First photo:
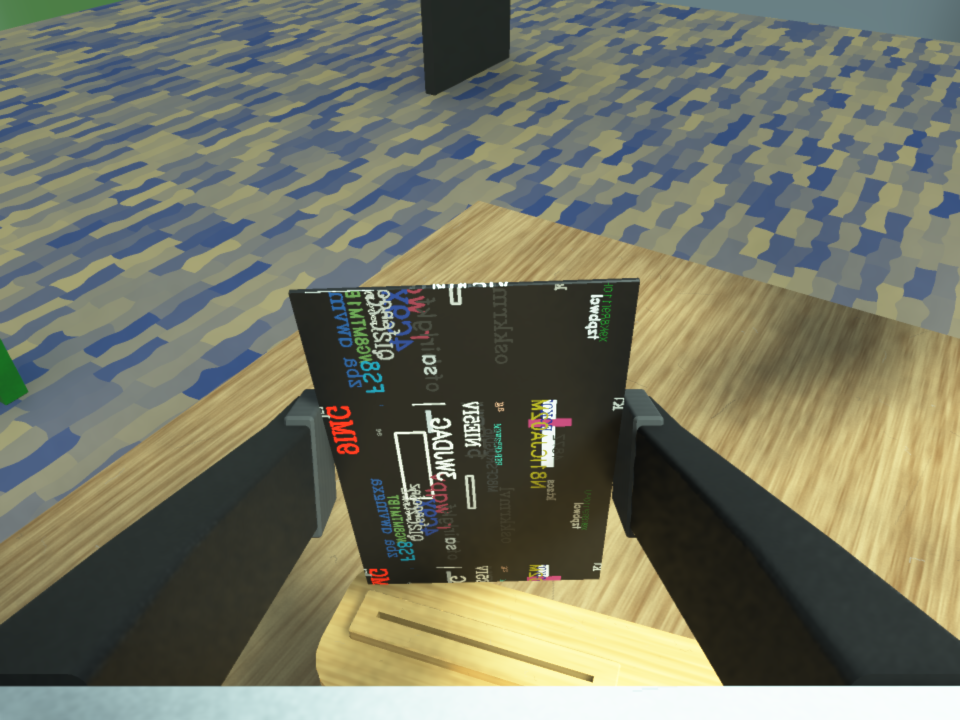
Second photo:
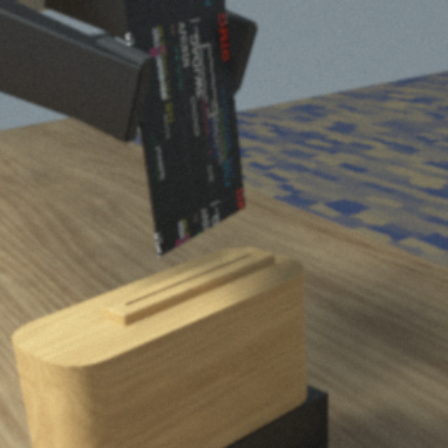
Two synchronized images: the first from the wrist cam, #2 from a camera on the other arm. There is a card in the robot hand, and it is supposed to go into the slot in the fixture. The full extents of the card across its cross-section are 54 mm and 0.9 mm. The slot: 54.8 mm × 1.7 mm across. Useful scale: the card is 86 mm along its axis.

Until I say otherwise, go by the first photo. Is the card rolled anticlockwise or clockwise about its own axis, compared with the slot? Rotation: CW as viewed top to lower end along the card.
anticlockwise
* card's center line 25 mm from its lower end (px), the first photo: (478, 517)
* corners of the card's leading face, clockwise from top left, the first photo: (374, 581), (592, 576), (593, 579), (373, 585)
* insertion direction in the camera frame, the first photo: [0.01, 0.77, 0.63]
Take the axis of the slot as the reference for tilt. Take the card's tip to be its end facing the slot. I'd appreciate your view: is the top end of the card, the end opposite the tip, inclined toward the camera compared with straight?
Yes
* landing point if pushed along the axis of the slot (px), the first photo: (483, 620)
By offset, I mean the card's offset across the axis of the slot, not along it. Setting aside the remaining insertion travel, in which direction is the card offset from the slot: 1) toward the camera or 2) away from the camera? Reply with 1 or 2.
2
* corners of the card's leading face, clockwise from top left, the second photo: (160, 255), (241, 209), (244, 209), (163, 255)
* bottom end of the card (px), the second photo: (205, 230)
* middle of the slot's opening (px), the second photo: (191, 278)
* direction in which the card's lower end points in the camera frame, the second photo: [0.14, 0.91, 0.40]
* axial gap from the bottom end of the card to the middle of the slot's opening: 17 mm
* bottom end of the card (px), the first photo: (483, 580)
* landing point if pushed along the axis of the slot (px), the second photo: (209, 281)
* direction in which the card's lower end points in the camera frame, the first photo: [0.04, 0.73, 0.68]
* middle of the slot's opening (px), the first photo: (481, 645)
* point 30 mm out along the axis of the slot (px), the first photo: (480, 571)
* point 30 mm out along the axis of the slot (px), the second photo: (184, 186)
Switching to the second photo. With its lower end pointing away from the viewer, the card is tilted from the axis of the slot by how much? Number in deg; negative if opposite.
-4
